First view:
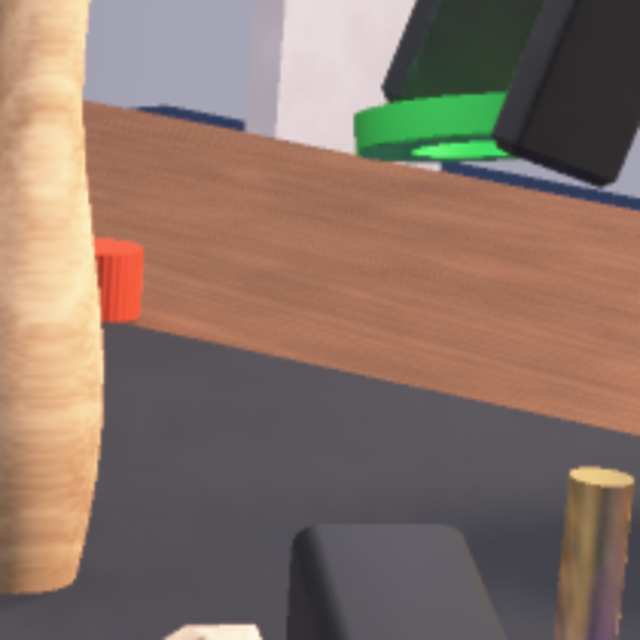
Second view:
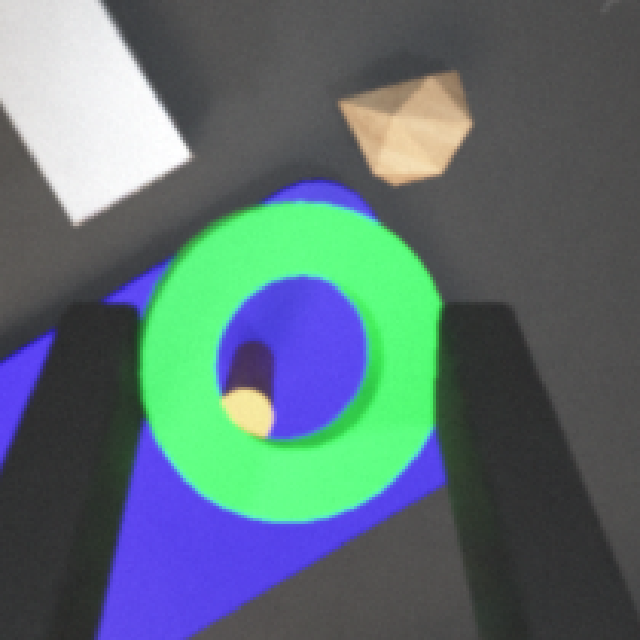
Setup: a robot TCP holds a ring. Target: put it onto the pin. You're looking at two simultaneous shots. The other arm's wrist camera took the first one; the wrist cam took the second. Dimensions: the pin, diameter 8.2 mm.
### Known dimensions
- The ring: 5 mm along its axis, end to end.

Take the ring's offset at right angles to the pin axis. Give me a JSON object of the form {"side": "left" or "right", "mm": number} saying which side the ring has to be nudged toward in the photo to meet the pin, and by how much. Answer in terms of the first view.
{"side": "right", "mm": 18.6}

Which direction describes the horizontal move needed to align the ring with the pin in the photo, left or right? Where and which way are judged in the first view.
Right

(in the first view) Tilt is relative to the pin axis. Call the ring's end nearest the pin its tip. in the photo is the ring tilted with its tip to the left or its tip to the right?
right

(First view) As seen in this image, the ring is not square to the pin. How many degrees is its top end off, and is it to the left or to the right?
8 degrees, to the left

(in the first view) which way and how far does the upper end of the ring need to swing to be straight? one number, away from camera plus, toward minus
-14°
